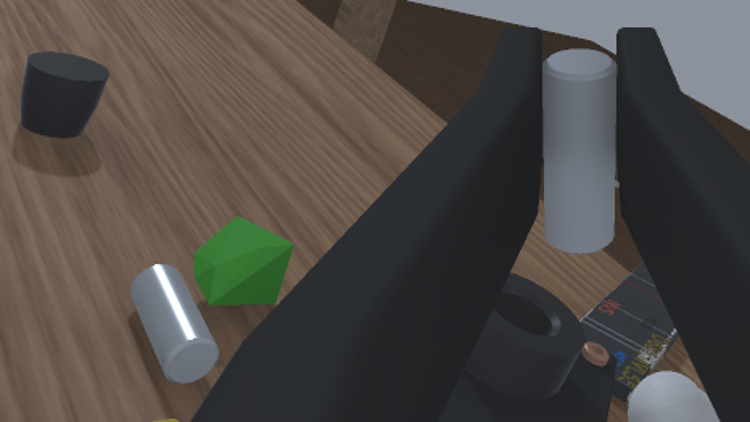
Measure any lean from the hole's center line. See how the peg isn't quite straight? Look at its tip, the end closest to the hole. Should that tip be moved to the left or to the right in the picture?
Left
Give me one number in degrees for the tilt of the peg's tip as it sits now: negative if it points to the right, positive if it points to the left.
-24°
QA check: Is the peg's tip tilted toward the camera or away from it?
The tip is tilted 17° away from the camera.
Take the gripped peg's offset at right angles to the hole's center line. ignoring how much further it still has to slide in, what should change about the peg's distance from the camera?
make it closer
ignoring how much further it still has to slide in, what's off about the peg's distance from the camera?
it's too far
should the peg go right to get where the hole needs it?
no
